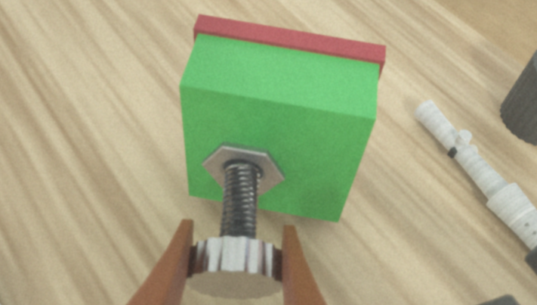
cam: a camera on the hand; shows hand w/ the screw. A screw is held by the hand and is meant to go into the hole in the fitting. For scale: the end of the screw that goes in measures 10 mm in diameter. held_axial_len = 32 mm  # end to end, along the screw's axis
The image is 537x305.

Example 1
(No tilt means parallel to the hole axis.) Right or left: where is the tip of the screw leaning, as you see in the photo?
left
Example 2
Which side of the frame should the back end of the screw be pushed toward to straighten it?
Left
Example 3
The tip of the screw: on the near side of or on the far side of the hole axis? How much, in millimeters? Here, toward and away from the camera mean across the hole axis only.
1.9 mm to the near side
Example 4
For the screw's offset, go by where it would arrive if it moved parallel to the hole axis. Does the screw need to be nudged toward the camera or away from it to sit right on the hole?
Away from it
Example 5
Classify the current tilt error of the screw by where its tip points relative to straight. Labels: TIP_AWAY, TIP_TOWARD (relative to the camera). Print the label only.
TIP_TOWARD
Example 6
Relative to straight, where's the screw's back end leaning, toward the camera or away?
It's leaning away from the camera.
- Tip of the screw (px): [242, 171]
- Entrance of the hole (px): [242, 173]
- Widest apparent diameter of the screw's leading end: 34 px
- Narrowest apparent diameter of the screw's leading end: 17 px
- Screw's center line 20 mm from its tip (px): [237, 239]
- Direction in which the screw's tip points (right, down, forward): [0.03, -0.85, 0.53]
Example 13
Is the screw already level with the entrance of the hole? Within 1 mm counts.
Yes
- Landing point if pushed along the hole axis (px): [242, 169]
